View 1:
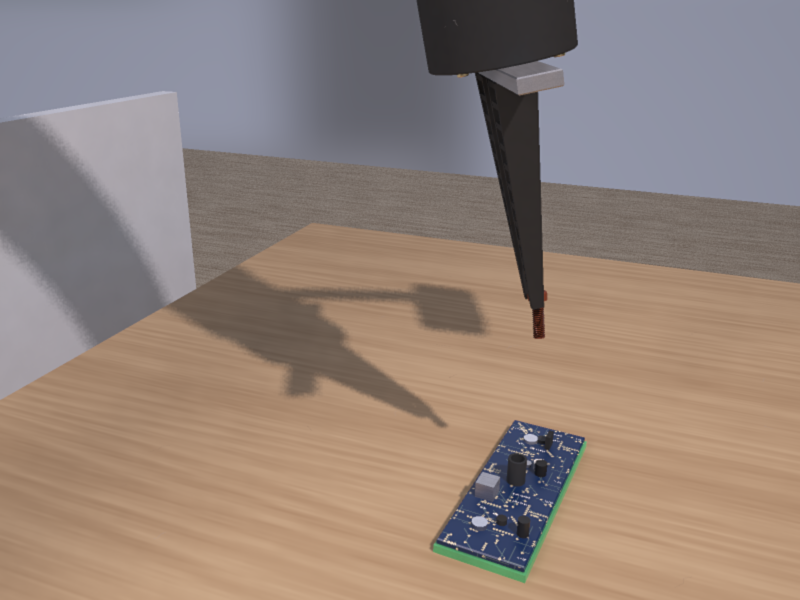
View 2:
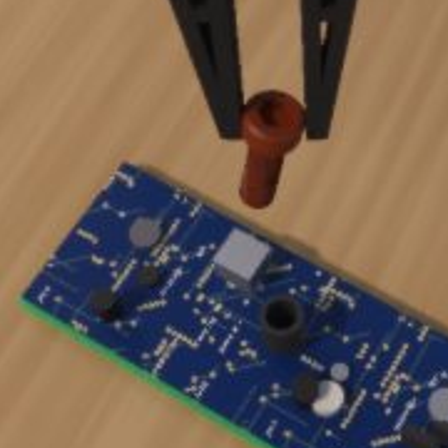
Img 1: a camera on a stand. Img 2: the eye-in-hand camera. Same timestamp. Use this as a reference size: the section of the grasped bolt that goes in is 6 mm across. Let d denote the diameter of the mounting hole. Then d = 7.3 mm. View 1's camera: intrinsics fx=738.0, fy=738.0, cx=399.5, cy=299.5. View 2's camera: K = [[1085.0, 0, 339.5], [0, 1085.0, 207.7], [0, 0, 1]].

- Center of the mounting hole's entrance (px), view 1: (517, 458)
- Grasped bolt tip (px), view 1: (539, 337)
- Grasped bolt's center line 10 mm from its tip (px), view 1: (538, 317)
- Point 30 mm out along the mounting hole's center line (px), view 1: (522, 408)
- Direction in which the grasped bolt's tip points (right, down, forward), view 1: [0.08, 0.97, 0.21]
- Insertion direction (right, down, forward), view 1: [-0.01, 0.92, 0.38]
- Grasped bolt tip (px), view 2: (256, 194)
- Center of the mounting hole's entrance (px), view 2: (281, 314)
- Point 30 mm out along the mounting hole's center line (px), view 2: (274, 261)
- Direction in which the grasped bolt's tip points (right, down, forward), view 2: [-0.18, 0.50, 0.85]
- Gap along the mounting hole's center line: 69.6 mm
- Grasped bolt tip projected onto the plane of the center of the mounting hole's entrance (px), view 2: (278, 337)
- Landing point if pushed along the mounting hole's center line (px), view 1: (527, 458)
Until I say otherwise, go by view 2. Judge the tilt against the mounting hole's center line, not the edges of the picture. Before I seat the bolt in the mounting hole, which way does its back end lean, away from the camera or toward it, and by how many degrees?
Away from the camera, by 3 degrees.
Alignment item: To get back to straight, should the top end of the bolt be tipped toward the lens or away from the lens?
The top end should be tipped 3° toward the lens.
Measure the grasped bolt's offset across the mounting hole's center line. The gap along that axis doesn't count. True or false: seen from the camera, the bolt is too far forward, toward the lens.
True
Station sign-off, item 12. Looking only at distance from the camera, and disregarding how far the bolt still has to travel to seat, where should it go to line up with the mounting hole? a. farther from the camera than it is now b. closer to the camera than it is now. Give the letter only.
a
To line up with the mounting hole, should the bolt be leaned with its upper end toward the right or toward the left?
Its upper end should be leaned toward the left.
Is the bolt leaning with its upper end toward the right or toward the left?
Its upper end is leaning toward the right.
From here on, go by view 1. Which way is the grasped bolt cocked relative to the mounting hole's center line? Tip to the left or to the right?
Right
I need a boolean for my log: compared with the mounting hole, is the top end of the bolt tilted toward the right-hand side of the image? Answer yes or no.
no
